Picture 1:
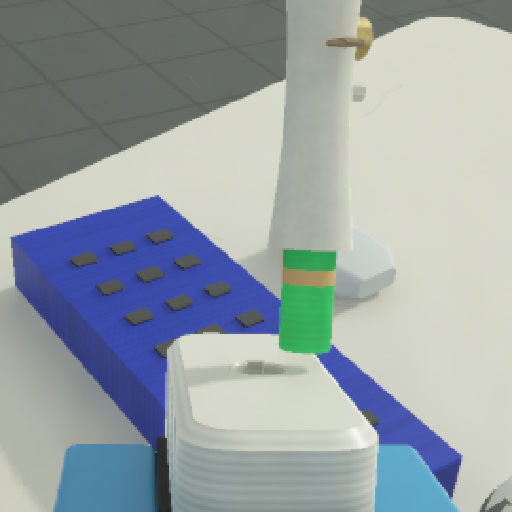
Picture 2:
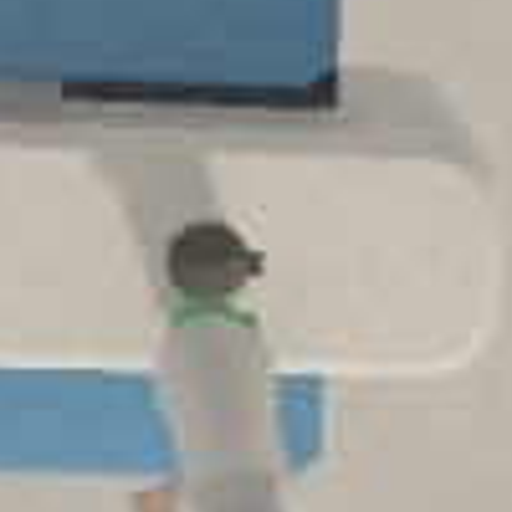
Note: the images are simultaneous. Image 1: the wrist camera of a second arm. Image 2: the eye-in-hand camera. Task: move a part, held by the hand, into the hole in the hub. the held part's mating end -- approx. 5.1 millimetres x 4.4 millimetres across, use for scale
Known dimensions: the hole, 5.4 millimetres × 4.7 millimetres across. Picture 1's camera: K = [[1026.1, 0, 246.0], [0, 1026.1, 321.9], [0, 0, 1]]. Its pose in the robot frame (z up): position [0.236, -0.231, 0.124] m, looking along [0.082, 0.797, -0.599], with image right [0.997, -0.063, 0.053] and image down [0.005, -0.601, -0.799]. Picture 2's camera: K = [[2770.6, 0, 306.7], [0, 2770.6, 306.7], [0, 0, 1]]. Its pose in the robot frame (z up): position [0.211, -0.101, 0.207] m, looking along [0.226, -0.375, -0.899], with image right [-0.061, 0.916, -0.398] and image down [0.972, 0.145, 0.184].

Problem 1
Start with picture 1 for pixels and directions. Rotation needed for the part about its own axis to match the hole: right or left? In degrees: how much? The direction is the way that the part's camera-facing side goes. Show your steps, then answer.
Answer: Across its leading end, its midline runs from (281, 350) to (326, 348)
Matched to the hole, that would run from (278, 348) to (330, 350)
So it's rolled about 22° right
Answer: left, 22°
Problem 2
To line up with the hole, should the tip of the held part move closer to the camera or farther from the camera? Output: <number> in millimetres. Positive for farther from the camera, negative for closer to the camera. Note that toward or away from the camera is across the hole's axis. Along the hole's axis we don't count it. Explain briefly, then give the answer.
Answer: Picture 1: leading end at (304, 349), hole at (258, 368)
Picture 2: leading end at (206, 336), hole at (207, 262)
Let g be the gap along the axis, d the offset away from picture 1's camera, and s the offset to the right in picture 1
s ≈ 3.8 mm
In picture 1 it looks 1.7 mm out along the axis: 0.98 g + 0.22 d = 1.7
In picture 2 it looks -0.5 mm across the axis (right is positive): 0.96 d - 0.27 s = -0.5
Solving: g = 1.6 mm, d = 0.5 mm
Answer: -0.5
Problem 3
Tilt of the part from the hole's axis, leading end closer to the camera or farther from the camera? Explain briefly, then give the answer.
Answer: If it were straight, the part would be seen about 79° from end-on
It's seen about 81° from end-on
Its rear end leans 81 - 79 = 2° farther from the camera, so its leading end points closer to the camera
Answer: closer
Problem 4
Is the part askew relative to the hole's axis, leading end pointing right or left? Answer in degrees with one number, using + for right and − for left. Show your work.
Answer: Leading end at (304, 349)
20 mm back along its center line: (317, 107)
If it were straight, that would be at (314, 106)
The difference has a component of 3.2 px right
At about 12.34 px/mm, that's 3.2 / 12.34 = 0.3 mm
Its rear end leans asin(0.3 / 20) = 1° that way, so its leading end points left
Answer: -1
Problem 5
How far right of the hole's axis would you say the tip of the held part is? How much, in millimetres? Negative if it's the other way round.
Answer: 3.8
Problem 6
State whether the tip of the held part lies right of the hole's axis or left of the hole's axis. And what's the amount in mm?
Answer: right, 3.8 mm
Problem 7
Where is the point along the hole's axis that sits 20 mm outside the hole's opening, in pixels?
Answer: (267, 126)
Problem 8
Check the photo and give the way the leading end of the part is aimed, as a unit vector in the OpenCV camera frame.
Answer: [-0.05, 0.99, 0.14]
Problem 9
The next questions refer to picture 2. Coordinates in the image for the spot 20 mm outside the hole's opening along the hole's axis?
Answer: (217, 356)
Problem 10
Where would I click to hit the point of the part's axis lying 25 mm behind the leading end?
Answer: (236, 481)
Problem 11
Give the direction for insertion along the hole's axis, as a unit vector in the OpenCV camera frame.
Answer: [-0.06, -0.24, 0.97]
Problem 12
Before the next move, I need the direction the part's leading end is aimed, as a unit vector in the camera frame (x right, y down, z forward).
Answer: [-0.09, -0.26, 0.96]
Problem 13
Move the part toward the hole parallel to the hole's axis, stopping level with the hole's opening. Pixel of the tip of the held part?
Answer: (205, 329)
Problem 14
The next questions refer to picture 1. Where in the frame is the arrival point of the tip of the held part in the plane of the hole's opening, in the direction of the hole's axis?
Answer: (303, 368)
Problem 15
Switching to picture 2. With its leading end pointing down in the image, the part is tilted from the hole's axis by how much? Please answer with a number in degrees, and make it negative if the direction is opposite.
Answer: -1
